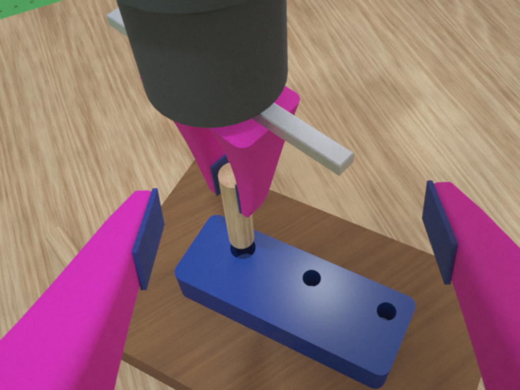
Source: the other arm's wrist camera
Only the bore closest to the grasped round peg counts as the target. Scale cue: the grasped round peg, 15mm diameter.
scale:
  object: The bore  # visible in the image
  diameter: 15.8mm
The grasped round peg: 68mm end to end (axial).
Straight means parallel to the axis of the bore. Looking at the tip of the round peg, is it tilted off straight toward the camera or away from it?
Away
